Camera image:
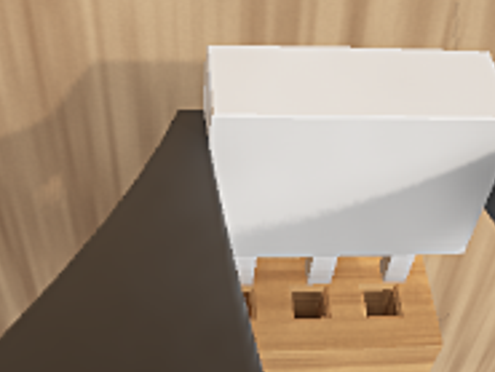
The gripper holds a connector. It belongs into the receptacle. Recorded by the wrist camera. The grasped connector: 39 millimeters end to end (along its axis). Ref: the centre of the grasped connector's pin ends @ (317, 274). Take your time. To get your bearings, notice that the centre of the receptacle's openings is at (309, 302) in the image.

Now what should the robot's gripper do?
It's lined up and straight, so push it straight in.

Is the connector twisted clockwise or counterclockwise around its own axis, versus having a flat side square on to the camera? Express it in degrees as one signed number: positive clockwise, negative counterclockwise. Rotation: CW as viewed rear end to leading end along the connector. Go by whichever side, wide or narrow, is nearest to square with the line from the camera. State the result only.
-19

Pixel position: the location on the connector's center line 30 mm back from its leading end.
(351, 134)

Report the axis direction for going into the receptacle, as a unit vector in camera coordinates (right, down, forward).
[0.00, 0.69, 0.72]

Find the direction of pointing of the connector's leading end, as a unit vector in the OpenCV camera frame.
[0.00, 0.69, 0.72]

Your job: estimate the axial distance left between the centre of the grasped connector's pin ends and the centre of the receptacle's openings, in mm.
7.6 mm

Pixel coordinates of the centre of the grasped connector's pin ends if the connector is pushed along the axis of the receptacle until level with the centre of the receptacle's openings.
(309, 302)
